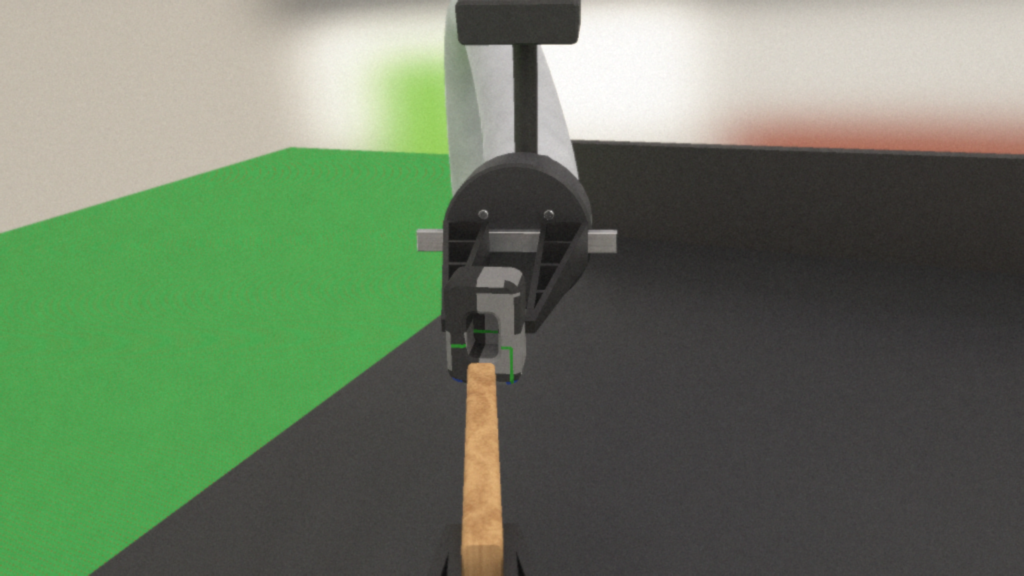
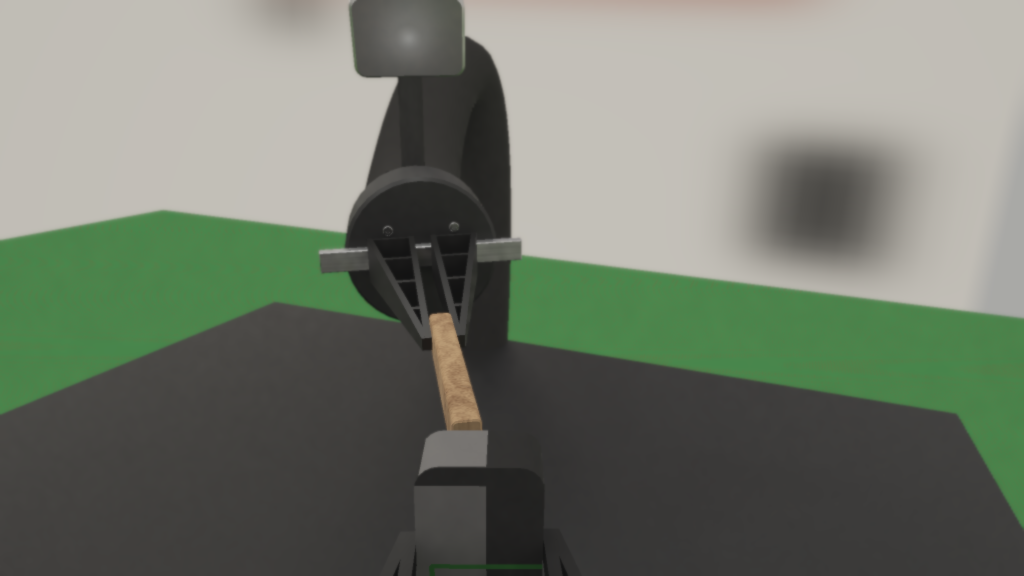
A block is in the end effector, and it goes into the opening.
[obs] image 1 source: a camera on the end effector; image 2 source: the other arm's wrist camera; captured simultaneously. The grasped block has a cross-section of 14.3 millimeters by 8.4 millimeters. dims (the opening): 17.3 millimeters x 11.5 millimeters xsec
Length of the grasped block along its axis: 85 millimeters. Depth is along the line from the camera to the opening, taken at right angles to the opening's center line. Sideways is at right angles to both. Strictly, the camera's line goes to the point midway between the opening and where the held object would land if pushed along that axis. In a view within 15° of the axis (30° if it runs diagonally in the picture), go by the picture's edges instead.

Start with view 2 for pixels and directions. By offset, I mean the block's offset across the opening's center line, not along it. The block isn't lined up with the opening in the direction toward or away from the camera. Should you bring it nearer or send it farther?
Nearer
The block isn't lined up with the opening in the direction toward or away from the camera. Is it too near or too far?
Too far
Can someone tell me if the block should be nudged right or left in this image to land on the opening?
It should be nudged right.
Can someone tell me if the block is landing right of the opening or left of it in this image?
It's landing left of it.
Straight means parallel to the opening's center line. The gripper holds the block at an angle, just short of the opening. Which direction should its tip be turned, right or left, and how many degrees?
Left, 10 degrees
